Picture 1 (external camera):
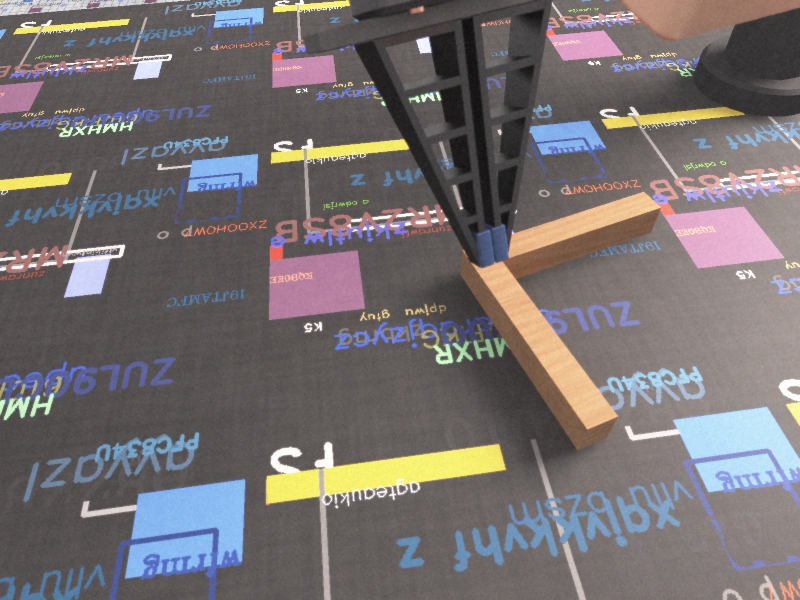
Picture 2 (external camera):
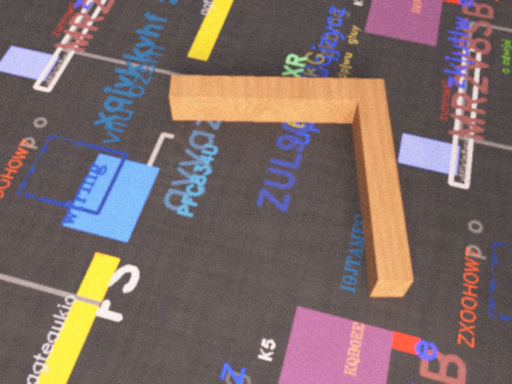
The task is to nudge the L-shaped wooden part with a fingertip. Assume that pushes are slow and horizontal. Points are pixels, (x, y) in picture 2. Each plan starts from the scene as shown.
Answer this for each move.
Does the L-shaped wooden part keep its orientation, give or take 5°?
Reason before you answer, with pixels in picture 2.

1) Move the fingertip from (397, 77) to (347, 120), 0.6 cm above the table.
Center of mass: (322, 140)
Looking along the push, its line passes 0.1 cm right of the center of mass.
That leaves almost no lever to turn it.
Answer: Yes

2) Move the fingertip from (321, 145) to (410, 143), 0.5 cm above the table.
Center of mass: (322, 140)
Looking along the push, its line passes 0.1 cm left of the center of mass.
That leaves almost no lever to turn it.
Answer: Yes

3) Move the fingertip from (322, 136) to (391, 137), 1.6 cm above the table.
Center of mass: (322, 140)
Looking along the push, its line passes 0.1 cm right of the center of mass.
That leaves almost no lever to turn it.
Answer: Yes
